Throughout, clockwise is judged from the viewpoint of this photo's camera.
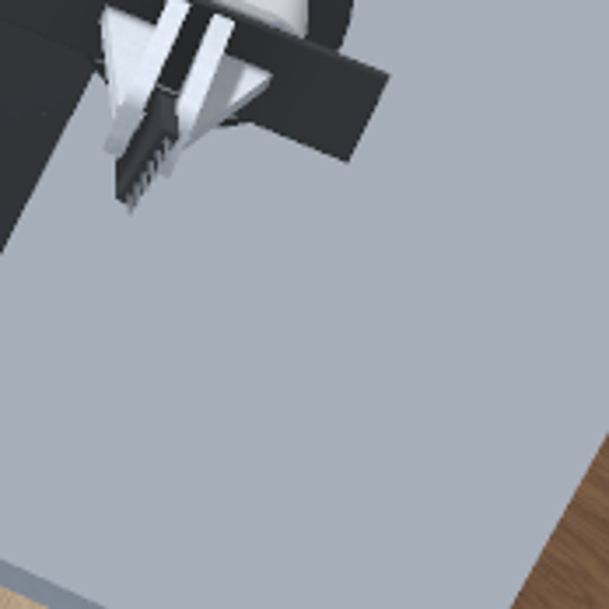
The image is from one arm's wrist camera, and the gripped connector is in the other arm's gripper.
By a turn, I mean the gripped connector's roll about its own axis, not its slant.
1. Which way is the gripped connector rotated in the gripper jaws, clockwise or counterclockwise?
Clockwise
